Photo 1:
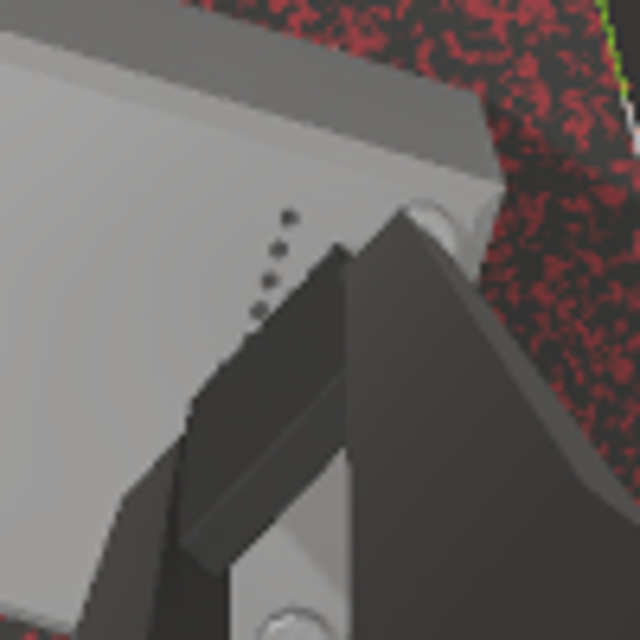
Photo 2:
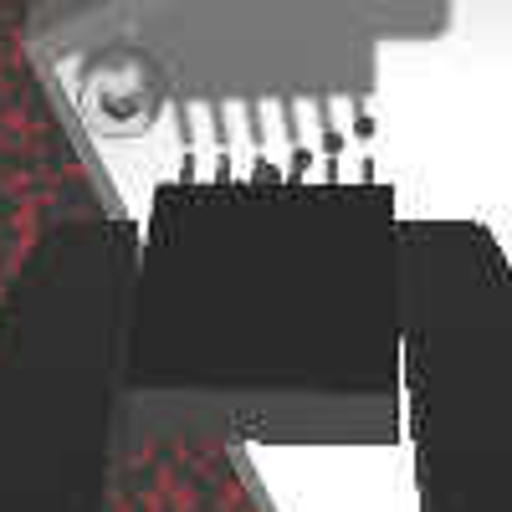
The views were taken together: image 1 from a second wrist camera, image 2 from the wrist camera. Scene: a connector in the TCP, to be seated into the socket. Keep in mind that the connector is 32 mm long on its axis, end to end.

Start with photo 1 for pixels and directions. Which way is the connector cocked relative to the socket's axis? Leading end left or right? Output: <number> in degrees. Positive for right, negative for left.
-1
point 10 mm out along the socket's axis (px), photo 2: (286, 234)
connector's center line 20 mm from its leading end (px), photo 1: (282, 404)
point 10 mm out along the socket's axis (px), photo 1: (264, 347)

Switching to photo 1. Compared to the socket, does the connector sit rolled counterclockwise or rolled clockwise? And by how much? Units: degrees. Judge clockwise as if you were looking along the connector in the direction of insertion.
27 deg clockwise

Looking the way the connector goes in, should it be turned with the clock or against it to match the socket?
Against it
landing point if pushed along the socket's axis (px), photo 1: (279, 301)

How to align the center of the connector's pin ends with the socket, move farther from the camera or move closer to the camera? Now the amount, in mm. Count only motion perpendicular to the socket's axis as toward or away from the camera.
0.3 mm closer
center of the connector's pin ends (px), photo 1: (279, 307)
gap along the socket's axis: 1.4 mm
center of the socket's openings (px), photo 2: (285, 167)
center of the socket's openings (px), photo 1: (265, 297)
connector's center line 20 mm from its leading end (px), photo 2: (267, 310)

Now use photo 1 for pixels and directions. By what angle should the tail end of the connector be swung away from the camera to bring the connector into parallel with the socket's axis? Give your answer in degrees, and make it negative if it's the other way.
2
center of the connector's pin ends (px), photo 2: (278, 161)
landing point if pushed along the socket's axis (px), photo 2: (277, 153)
